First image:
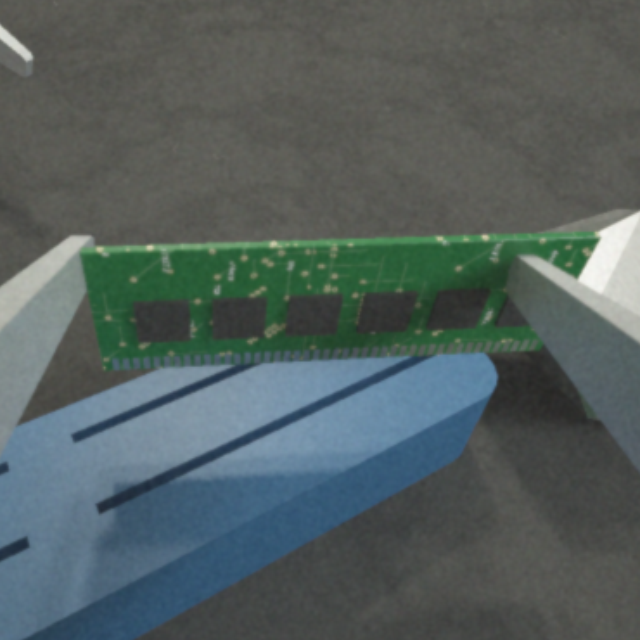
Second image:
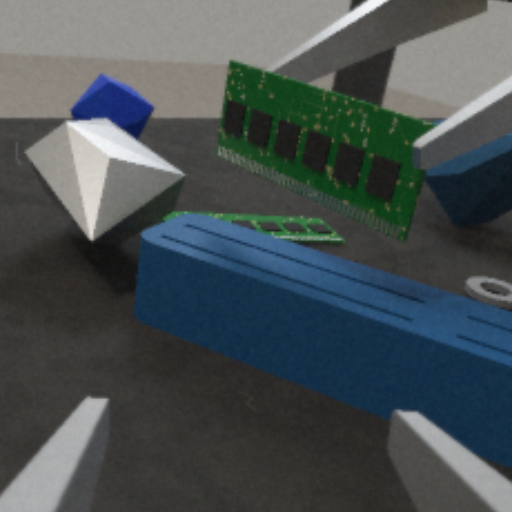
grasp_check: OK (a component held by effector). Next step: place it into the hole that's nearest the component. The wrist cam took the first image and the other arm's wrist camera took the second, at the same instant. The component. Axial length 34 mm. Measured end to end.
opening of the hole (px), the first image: [292, 417]
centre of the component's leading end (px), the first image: [327, 357]
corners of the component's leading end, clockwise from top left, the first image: [115, 364], [526, 345], [529, 351], [115, 370]
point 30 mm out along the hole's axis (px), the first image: [304, 336]
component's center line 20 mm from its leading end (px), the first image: [339, 293]
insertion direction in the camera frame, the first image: [-0.04, 0.74, 0.68]
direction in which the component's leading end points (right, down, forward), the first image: [-0.04, 0.73, 0.68]
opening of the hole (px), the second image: [297, 261]
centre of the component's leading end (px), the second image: [299, 193]
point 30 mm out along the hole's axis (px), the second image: [316, 175]
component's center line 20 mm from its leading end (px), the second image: [312, 132]
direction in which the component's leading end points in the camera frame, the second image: [-0.14, 0.85, 0.51]
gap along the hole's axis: 22.3 mm
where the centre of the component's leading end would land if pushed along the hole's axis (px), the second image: [286, 255]
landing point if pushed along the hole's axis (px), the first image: [316, 415]

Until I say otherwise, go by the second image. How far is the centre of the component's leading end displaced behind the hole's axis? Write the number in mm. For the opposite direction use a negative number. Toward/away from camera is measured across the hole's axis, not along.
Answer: 3.6

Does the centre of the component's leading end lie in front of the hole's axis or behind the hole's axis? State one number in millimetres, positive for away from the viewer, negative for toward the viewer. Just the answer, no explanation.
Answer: 3.6

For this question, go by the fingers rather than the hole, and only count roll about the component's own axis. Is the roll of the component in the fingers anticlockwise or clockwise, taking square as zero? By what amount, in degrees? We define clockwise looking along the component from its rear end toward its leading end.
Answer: 5.9 deg anticlockwise

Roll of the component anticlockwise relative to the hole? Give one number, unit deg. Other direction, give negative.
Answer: -23.3

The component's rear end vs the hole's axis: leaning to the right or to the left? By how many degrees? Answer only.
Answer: 0.1 deg right

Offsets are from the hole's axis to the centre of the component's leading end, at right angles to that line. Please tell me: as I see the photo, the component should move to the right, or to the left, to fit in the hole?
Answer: To the right

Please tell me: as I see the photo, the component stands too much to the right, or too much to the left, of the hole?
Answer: Too much to the left
